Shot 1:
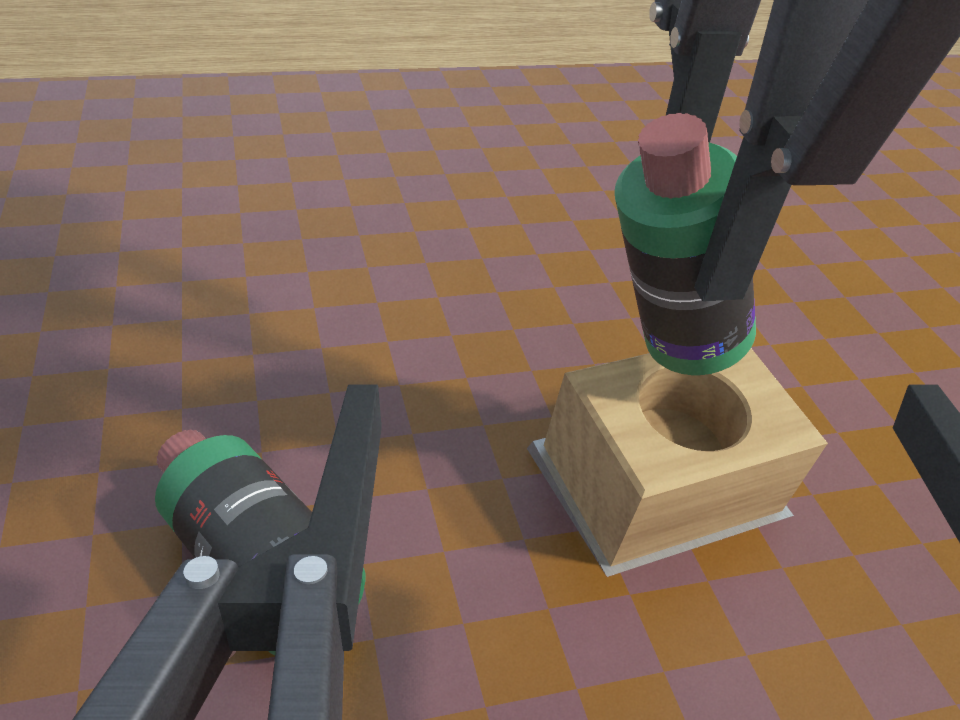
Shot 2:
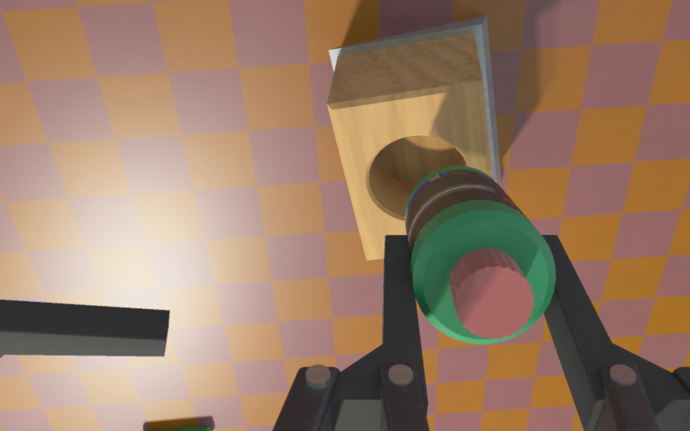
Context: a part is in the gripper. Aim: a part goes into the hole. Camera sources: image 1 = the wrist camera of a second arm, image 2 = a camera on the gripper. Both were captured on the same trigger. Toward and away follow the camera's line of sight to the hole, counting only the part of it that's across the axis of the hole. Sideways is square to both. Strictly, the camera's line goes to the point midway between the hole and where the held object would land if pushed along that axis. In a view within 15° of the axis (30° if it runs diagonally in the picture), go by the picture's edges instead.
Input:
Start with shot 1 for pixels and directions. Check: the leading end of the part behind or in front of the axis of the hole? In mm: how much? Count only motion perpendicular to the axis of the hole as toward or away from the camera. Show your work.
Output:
Shot 1: leading end at [700, 337], hole at [694, 404]
Shot 2: leading end at [455, 214], hole at [418, 180]
Let g be the gap along the axis, d the offset away from shot 1's camera, and s the offset to the right in shot 1
s ≈ -6.2 mm
In shot 1 it looks 18.0 mm out along the axis: 0.71 g + 0.71 d + 0.01 s = 18.0
In shot 2 it looks 10.9 mm across the axis (right is positive): 0.75 d - 0.66 s = 10.9
Solving: g = 16.4 mm, d = 9.1 mm
Answer: Behind, 9.1 mm
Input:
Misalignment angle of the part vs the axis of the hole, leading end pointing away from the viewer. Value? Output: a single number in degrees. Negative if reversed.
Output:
13
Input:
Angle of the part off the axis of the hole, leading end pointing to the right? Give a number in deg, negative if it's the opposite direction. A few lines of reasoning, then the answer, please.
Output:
Leading end at [700, 337]
50 mm back along its center line: [681, 203]
If it were straight, that would be at [763, 191]
The difference has a component of 69.3 px to the left
At about 4.25 px/mm, that's 69.3 / 4.25 = 16.3 mm
Its rear end leans asin(16.3 / 50) = 19° that way, so its leading end points to the right
Answer: 19
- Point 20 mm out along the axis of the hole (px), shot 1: [716, 357]
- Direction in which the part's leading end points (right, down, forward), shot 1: [0.27, 0.62, 0.73]
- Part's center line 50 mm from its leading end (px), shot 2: [479, 269]
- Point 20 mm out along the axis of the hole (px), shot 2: [418, 218]
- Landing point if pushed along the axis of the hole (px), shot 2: [453, 183]
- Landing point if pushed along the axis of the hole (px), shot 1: [682, 376]
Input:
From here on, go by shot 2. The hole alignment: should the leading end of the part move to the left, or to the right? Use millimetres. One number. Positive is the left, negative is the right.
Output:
10.8
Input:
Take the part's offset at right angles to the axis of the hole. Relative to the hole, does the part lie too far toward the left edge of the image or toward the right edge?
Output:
It lies too far toward the right edge.
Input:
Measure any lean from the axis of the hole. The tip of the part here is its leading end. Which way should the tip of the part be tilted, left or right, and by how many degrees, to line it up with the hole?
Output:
Right, 4 degrees
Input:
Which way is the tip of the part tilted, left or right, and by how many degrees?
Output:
Left, 4 degrees
